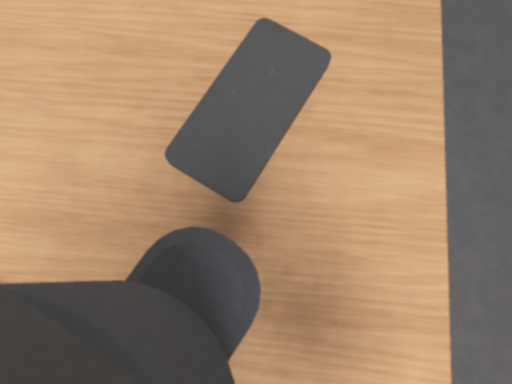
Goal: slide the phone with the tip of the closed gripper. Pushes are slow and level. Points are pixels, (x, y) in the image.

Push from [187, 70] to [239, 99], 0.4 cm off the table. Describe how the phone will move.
It slides along with almost no turn.
